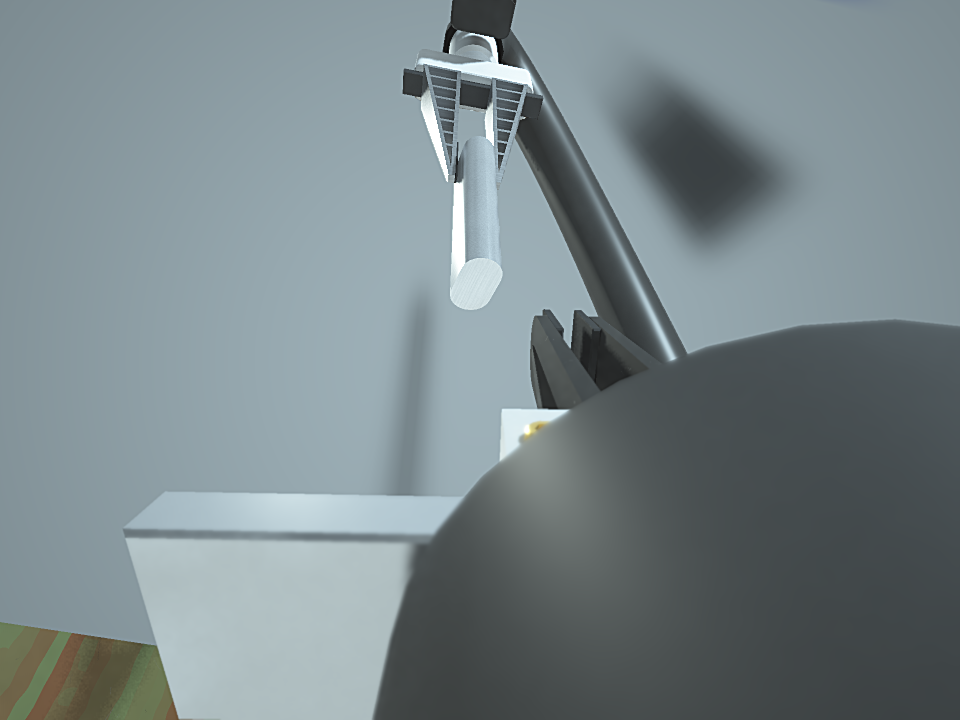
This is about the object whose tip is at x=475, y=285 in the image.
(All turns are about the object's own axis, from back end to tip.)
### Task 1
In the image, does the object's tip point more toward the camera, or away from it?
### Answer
toward
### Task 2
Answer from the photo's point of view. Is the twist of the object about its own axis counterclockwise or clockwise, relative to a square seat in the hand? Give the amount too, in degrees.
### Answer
clockwise, 11.4°
